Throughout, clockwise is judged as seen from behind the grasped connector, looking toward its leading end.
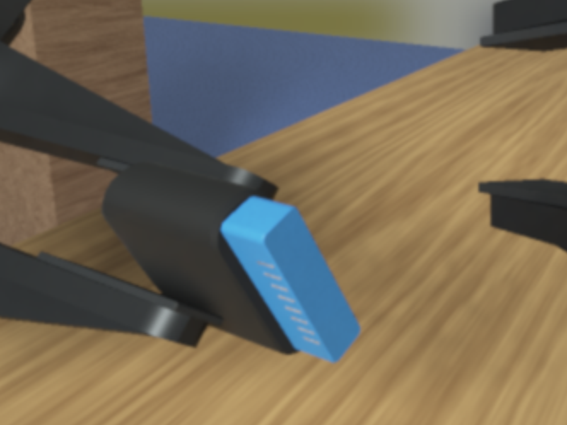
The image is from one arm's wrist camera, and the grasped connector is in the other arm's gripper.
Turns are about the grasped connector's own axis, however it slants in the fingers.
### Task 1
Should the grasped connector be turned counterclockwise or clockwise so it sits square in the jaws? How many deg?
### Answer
25 degrees clockwise

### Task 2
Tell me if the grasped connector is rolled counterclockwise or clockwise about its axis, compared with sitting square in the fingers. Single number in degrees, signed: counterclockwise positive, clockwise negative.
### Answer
25
